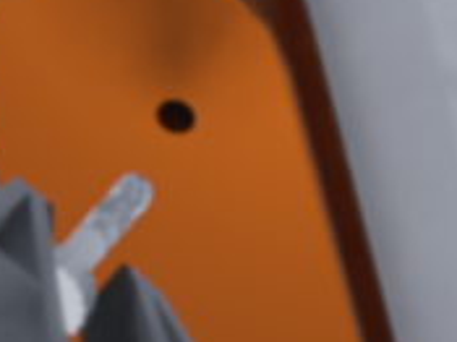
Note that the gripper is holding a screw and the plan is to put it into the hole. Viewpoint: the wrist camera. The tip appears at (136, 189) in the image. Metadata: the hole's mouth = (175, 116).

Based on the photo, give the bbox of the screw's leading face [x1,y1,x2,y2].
[120, 173, 152, 205]
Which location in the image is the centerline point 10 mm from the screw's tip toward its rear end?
(84, 248)
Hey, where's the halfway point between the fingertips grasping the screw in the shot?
(66, 259)
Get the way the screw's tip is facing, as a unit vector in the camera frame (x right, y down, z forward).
[0.43, -0.35, 0.83]
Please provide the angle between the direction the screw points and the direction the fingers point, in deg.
29.8
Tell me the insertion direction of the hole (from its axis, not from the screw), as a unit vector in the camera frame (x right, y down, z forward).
[0.24, -0.43, 0.87]
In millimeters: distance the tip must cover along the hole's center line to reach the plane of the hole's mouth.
11.0 mm
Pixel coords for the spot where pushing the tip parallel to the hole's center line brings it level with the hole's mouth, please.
(164, 120)
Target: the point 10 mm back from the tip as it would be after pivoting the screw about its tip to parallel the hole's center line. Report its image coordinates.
(108, 258)
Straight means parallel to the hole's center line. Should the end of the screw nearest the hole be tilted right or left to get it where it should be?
left
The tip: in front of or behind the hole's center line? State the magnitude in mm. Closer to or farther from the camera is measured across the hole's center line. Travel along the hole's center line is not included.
0.8 mm behind
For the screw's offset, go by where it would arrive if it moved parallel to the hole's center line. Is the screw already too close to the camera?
No
